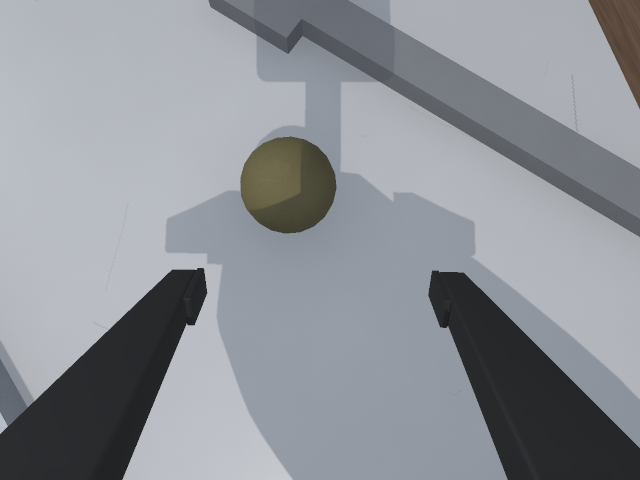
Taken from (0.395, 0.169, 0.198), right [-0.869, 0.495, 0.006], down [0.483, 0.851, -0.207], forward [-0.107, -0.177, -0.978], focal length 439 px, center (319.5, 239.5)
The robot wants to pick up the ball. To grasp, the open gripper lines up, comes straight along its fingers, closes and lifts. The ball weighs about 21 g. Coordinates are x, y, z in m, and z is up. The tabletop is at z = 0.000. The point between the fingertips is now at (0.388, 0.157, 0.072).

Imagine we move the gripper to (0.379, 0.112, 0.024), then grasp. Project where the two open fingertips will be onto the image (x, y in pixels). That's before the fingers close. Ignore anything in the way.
(204, 189) and (359, 191)

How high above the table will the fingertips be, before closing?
0.024 m

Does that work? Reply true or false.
true

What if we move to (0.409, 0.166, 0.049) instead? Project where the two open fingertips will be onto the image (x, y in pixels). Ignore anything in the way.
(179, 344) and (373, 345)

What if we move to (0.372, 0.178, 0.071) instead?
(289, 317) and (514, 319)

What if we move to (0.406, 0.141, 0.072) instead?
(122, 263) and (344, 265)

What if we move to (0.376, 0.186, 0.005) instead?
(300, 343) and (450, 344)
